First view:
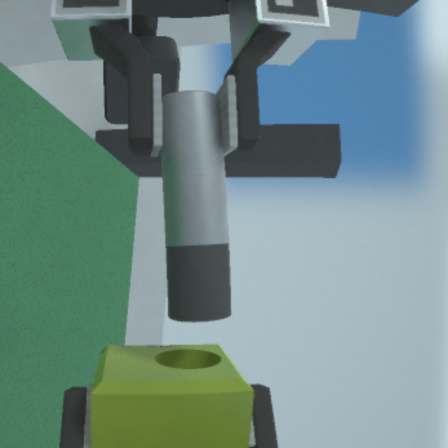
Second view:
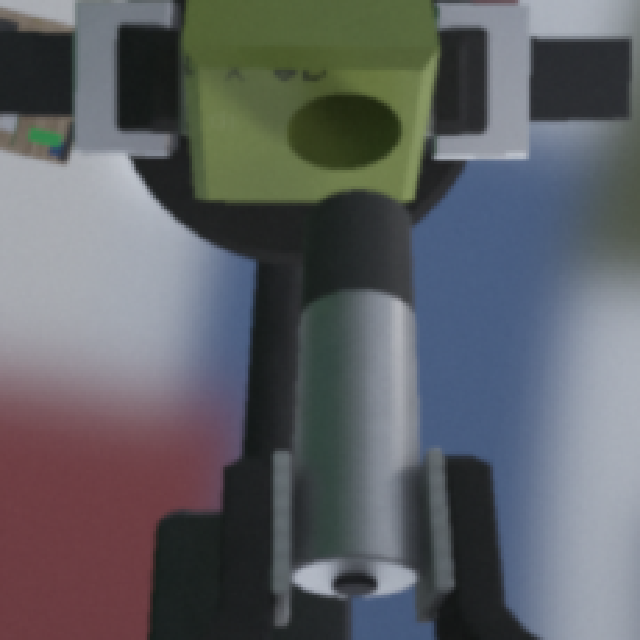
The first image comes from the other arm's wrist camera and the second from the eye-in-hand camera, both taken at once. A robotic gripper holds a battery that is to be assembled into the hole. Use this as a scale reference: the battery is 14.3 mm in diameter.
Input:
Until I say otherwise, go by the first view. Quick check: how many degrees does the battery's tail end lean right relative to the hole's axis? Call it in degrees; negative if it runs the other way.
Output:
-3
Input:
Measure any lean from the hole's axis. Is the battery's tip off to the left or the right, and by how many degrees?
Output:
The right, 3°
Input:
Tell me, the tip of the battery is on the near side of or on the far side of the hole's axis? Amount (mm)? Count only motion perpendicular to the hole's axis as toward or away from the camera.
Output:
5 mm to the near side
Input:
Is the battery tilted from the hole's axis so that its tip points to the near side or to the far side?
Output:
near side
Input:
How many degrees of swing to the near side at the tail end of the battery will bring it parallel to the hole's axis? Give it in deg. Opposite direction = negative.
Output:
2
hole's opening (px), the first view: (188, 358)
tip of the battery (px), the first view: (199, 317)
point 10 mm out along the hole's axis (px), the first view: (189, 318)
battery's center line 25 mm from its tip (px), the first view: (195, 206)
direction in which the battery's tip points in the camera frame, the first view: [0.04, 1.00, -0.09]
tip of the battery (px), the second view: (357, 221)
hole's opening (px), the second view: (344, 133)
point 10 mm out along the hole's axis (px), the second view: (346, 189)
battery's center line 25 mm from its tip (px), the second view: (357, 382)
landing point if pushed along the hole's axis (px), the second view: (354, 157)
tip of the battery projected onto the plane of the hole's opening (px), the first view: (198, 365)
